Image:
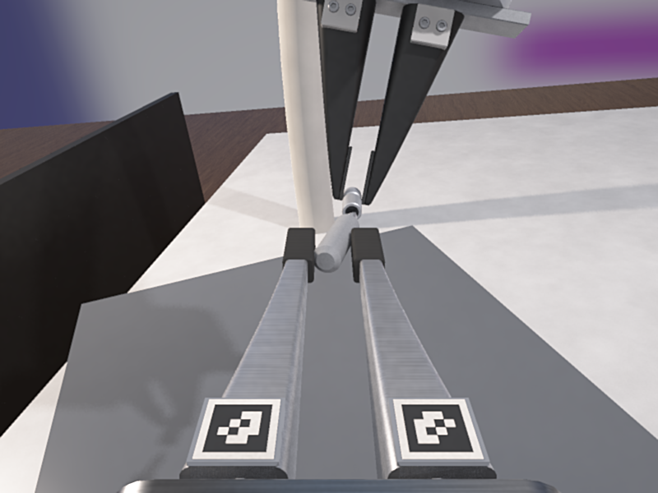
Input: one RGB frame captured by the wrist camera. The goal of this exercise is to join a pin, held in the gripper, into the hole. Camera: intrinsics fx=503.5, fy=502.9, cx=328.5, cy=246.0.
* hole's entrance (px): [351, 212]
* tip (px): [355, 213]
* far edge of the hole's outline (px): [351, 218]
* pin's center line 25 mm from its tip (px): [344, 230]
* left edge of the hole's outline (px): [344, 212]
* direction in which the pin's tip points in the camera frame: [0.23, -0.35, 0.91]
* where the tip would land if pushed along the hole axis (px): [355, 209]
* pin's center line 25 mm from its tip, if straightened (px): [355, 235]
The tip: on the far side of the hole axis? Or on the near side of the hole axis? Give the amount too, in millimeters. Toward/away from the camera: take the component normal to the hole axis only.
1.4 mm to the near side
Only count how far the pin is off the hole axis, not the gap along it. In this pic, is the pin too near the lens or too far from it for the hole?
Too near
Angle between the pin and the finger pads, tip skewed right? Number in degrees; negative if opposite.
13
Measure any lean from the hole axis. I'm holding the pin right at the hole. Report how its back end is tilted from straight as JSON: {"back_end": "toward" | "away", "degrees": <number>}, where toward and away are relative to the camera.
{"back_end": "toward", "degrees": 6}
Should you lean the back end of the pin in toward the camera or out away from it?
away
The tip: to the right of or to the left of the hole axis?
right
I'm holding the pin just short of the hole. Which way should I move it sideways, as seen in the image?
Left.
